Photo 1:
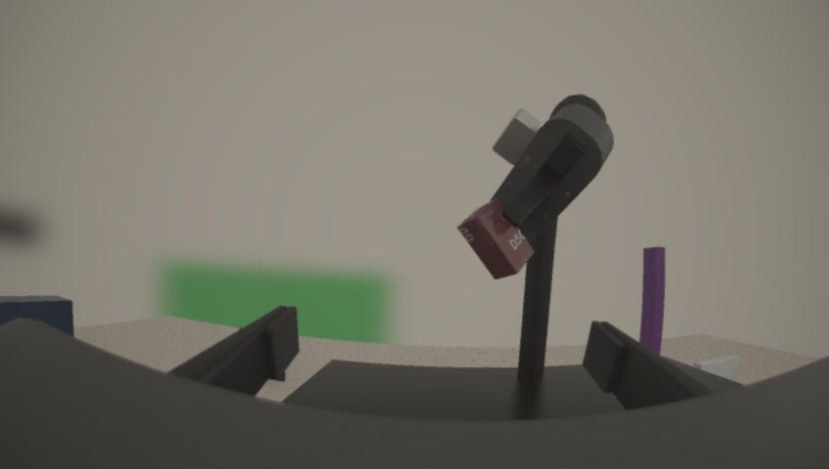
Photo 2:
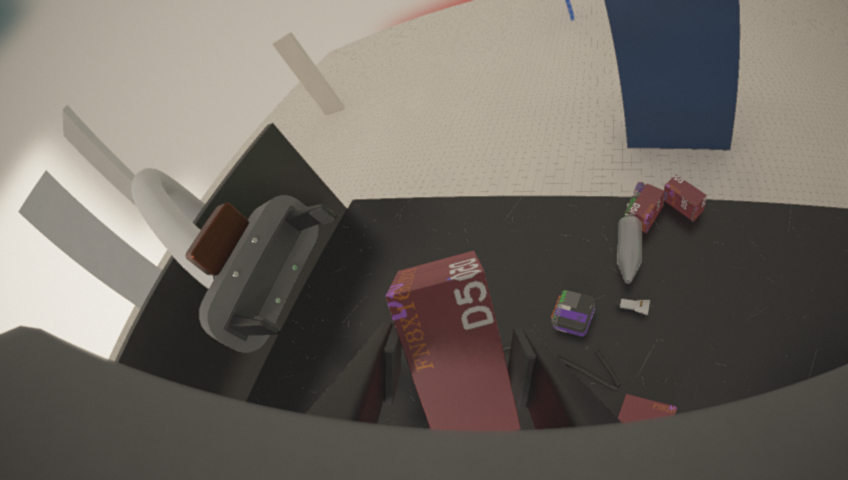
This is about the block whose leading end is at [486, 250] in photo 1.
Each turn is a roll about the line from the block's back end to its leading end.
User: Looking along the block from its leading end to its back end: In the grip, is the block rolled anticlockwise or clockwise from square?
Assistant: Clockwise
